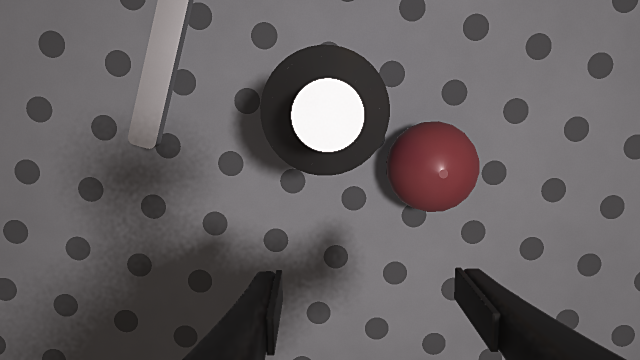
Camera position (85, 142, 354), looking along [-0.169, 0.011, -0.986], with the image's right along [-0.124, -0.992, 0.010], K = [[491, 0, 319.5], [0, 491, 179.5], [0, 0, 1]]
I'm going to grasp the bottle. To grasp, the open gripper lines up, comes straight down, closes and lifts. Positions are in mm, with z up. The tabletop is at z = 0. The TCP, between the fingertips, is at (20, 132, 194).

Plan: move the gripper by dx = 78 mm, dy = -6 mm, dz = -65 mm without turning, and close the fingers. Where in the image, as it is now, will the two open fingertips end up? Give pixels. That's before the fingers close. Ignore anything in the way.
(281, 63) and (413, 61)

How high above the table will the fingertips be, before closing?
129 mm

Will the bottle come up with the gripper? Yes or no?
No

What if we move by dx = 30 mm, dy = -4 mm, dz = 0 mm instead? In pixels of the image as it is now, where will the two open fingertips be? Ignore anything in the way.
(281, 199) and (457, 197)
